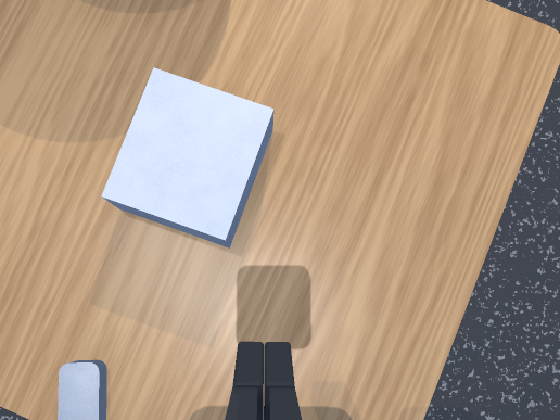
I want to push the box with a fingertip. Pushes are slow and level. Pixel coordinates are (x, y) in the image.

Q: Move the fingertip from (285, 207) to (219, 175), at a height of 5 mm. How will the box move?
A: It slides along with almost no turn.
